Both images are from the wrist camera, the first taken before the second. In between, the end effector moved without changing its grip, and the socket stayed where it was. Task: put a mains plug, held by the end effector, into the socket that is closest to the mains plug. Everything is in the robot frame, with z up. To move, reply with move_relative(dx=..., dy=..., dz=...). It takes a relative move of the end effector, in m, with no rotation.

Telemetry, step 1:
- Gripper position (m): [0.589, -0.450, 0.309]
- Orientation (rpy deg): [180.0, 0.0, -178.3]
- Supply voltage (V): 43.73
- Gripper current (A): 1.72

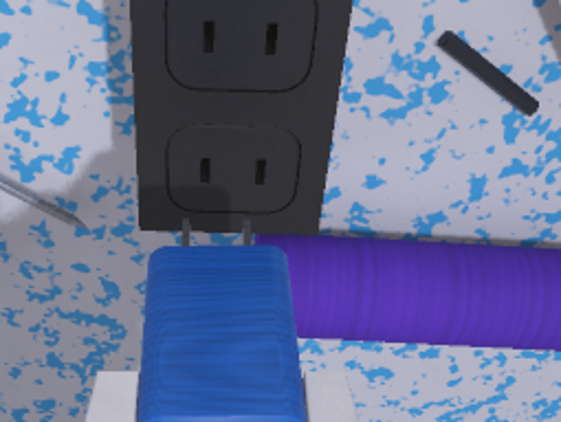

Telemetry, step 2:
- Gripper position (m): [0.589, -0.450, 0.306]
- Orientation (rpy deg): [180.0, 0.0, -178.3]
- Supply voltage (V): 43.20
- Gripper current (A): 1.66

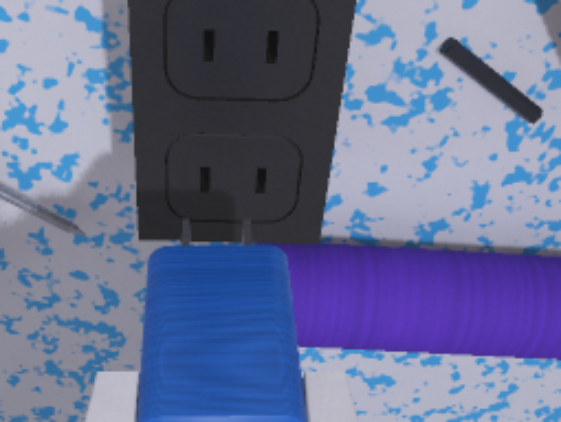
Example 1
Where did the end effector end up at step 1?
[0.589, -0.450, 0.309]
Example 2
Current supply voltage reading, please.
43.20 V
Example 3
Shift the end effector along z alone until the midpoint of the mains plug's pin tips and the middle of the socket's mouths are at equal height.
move_relative(dx=0.000, dy=0.000, dz=-0.018)
